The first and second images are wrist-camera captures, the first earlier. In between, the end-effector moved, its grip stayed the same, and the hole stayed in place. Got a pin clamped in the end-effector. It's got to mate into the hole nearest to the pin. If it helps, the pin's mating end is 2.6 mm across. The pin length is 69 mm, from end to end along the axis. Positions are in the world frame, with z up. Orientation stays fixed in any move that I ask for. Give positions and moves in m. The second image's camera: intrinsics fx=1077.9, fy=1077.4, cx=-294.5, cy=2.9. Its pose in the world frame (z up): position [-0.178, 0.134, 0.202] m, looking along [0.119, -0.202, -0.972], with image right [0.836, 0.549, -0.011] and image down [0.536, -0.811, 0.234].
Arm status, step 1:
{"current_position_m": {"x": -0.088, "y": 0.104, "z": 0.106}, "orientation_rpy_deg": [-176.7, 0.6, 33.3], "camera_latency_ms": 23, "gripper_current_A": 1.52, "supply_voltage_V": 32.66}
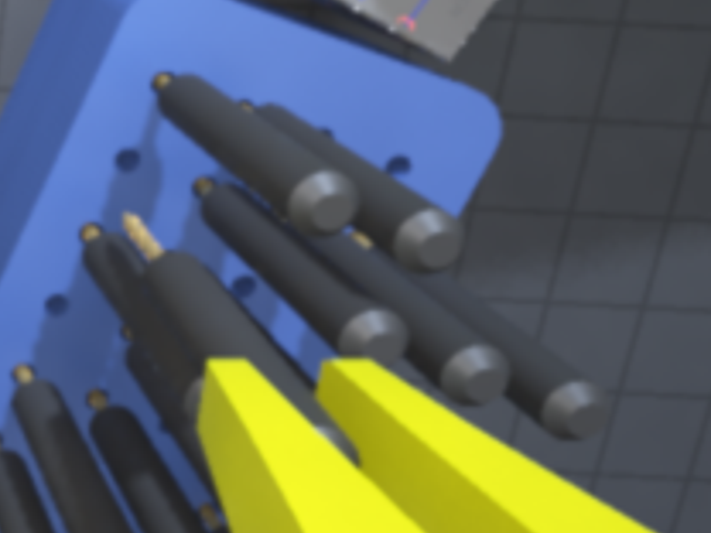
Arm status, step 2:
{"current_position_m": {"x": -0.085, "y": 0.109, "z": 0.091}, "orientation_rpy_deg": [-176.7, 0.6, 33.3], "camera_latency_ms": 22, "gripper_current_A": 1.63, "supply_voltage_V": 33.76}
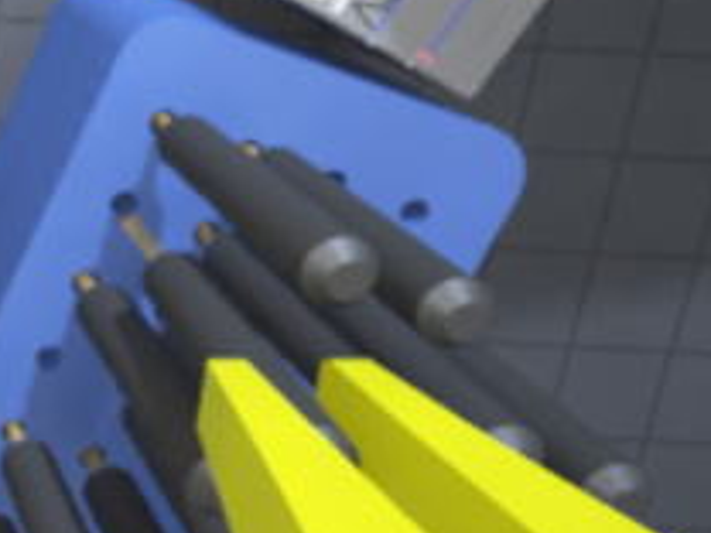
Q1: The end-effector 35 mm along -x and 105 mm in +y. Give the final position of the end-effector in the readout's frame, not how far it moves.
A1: {"x": -0.120, "y": 0.214, "z": 0.091}
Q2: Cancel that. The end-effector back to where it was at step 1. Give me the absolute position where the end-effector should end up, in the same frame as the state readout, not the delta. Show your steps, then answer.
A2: Now at {"x": -0.085, "y": 0.109, "z": 0.091}
Move by {"x": -0.003, "y": -0.005, "z": 0.015}
x: -0.085 - 0.003 = -0.088
y: 0.109 - 0.005 = 0.104
z: 0.091 + 0.015 = 0.106
=> {"x": -0.088, "y": 0.104, "z": 0.106}
